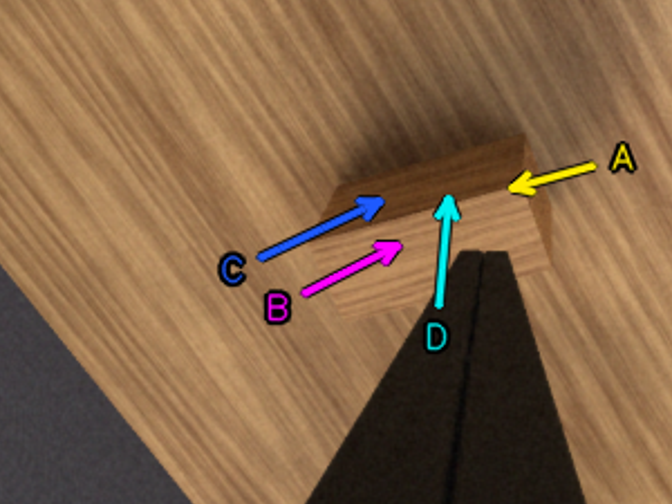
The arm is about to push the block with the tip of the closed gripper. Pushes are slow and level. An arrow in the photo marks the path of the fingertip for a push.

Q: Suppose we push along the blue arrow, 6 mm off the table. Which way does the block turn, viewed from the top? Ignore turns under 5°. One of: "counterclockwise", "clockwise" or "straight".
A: clockwise
